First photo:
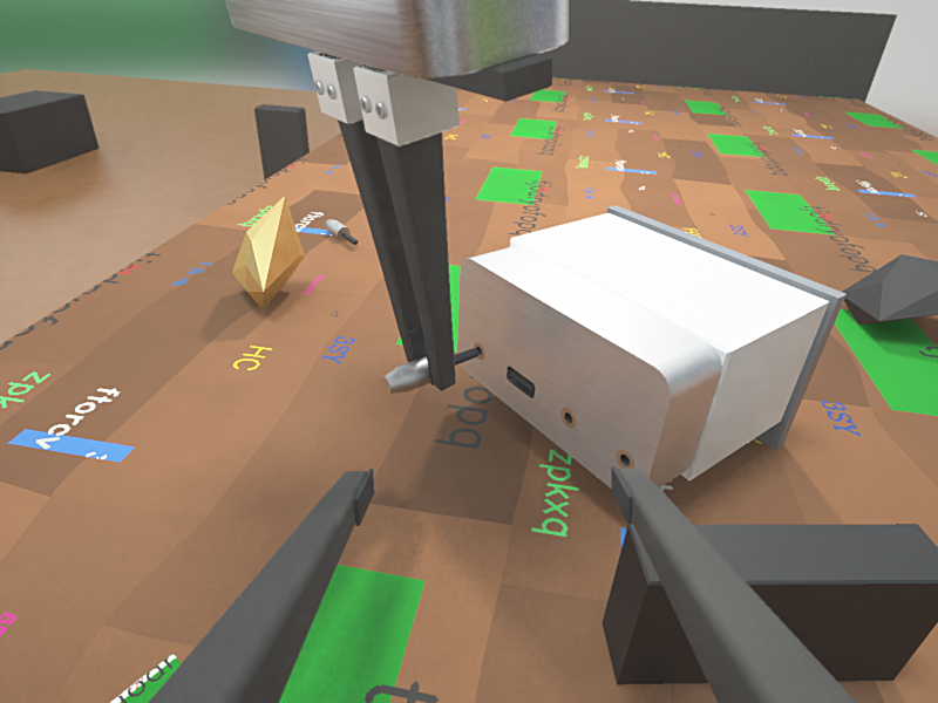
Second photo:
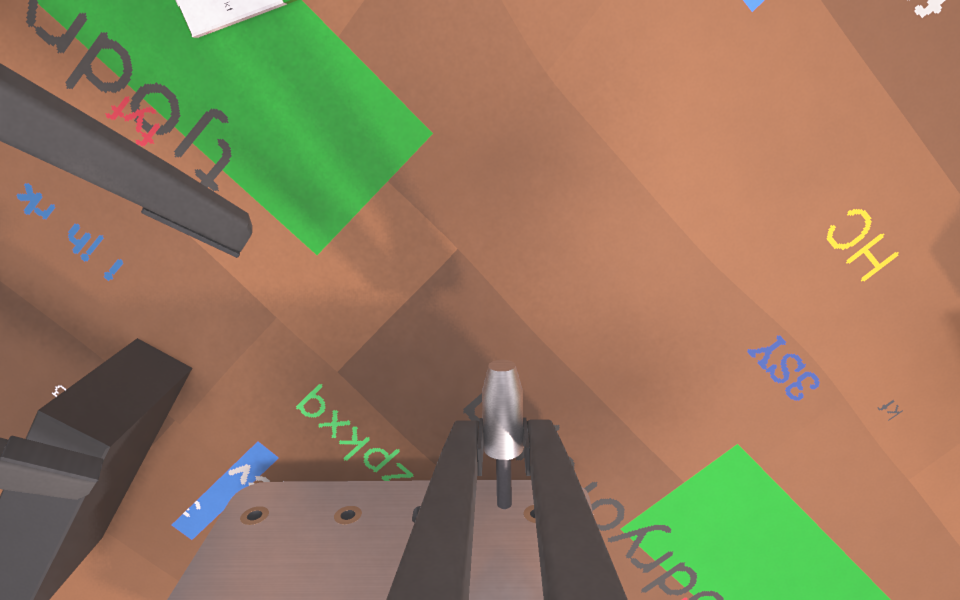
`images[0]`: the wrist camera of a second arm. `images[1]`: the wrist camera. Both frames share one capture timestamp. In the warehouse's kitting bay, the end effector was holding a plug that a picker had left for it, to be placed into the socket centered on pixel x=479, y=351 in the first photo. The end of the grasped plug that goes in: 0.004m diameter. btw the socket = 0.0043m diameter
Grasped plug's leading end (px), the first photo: [476, 352]
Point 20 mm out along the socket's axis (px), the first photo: [440, 365]
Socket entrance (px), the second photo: [537, 513]
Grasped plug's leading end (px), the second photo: [504, 505]
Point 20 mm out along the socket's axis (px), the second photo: [537, 453]
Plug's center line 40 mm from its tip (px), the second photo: [502, 370]
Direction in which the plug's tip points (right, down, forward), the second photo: [0.03, 0.94, 0.34]
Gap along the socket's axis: 9 mm
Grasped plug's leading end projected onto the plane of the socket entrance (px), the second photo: [504, 532]
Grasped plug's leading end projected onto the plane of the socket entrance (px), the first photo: [493, 345]

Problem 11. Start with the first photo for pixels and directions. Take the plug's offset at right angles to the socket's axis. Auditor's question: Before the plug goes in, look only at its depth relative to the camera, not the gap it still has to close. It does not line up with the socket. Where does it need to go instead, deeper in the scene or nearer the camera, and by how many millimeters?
Deeper in the scene, 12 mm

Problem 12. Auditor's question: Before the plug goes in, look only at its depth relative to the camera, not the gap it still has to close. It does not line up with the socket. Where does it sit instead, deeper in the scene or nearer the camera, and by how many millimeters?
Nearer the camera, 12 mm
